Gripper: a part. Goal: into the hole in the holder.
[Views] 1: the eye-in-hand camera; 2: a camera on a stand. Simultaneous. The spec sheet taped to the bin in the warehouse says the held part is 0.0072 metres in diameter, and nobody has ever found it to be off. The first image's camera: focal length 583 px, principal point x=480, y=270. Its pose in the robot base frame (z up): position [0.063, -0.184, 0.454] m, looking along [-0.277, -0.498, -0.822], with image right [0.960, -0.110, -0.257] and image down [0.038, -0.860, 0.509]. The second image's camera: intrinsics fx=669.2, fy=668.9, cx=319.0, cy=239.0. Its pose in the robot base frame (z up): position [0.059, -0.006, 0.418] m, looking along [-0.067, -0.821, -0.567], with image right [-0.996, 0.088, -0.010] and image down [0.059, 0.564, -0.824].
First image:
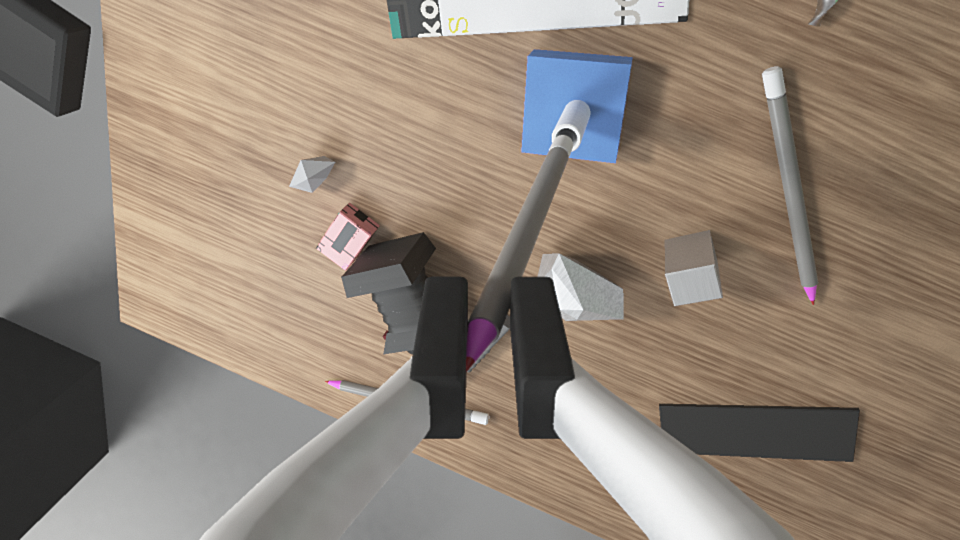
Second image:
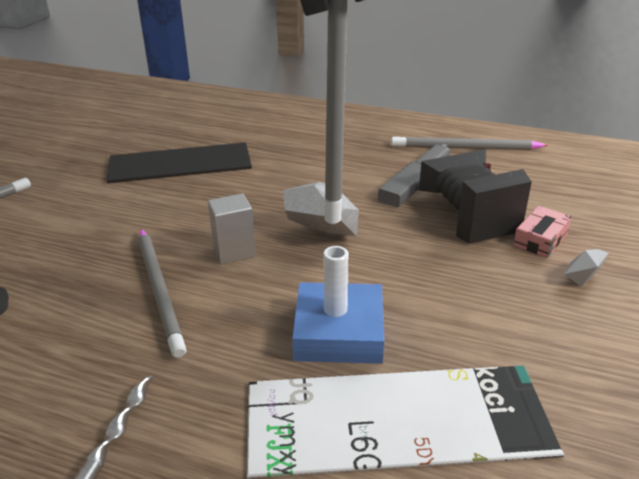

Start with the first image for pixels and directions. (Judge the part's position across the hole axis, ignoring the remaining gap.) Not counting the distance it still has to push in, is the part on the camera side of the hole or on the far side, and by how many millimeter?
On the camera side, 5 mm.
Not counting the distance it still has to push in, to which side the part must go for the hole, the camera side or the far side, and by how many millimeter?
To the far side, 5 mm.
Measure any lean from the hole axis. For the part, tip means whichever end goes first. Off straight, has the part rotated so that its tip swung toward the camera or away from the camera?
Toward the camera
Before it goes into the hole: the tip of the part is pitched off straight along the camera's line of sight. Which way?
Toward the lens
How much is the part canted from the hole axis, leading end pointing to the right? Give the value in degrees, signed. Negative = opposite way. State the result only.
0
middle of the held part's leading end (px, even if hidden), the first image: x=563, y=143
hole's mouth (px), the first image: x=566, y=138
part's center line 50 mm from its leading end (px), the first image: x=534, y=210
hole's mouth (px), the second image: x=335, y=252
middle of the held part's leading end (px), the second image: x=332, y=220
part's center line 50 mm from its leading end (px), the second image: x=335, y=112
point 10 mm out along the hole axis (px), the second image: x=335, y=234
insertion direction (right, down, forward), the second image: [0.01, 0.82, 0.57]
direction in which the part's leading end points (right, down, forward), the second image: [-0.01, 0.85, 0.53]
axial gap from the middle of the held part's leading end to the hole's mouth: 21 mm
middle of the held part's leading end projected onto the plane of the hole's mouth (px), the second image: x=332, y=259
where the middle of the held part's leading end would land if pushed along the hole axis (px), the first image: x=571, y=125
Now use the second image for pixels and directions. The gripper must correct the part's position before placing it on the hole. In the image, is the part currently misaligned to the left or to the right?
To the left
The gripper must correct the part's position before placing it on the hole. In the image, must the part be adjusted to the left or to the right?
To the right
